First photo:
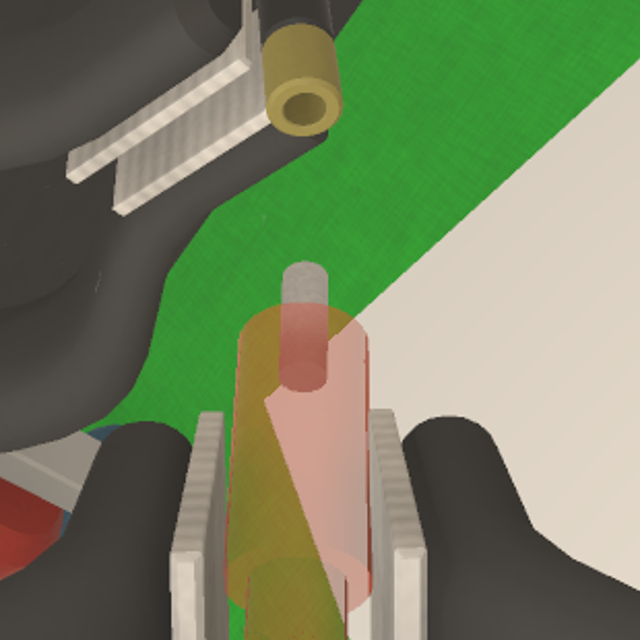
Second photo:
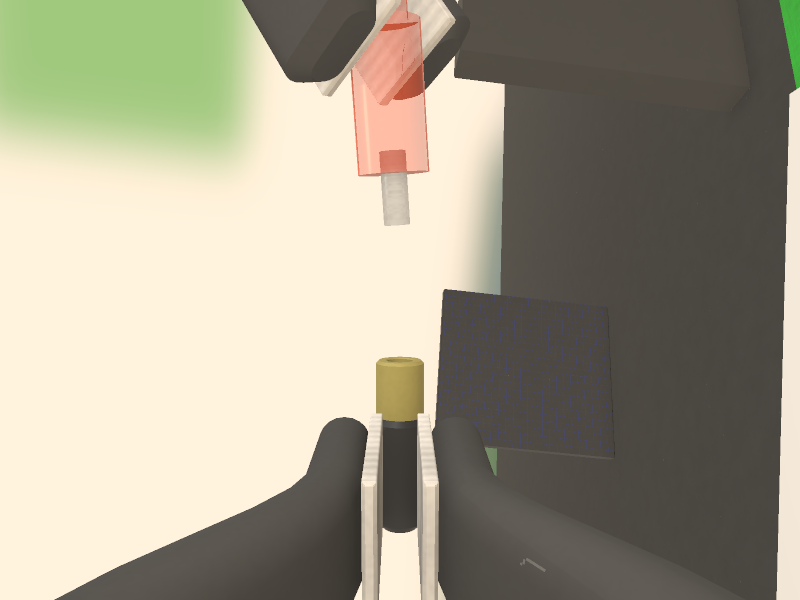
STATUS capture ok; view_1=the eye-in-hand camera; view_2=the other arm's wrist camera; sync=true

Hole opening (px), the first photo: (305, 110)
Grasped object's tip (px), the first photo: (305, 276)
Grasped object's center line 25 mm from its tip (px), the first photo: (298, 561)
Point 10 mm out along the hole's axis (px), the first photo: (314, 190)
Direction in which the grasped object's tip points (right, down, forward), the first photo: [0.02, -0.69, 0.72]
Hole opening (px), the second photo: (399, 359)
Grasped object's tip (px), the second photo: (397, 225)
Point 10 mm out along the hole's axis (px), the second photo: (399, 288)
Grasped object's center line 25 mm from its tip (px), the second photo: (384, 34)
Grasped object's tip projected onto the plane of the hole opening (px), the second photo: (397, 361)
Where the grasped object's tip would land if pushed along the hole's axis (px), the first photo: (289, 116)
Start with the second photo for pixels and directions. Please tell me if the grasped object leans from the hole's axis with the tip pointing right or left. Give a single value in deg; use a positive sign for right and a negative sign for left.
+4
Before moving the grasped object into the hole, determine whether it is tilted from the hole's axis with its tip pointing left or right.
Right
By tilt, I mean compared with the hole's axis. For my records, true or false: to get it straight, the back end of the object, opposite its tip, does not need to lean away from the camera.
False
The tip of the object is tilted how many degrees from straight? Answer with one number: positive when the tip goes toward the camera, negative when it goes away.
-4°
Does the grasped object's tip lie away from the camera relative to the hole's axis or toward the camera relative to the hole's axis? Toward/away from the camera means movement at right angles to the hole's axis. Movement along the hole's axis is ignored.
Toward
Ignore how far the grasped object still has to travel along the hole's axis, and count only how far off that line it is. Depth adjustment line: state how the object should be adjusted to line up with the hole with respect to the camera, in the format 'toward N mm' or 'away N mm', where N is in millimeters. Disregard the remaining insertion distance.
away 1.5 mm
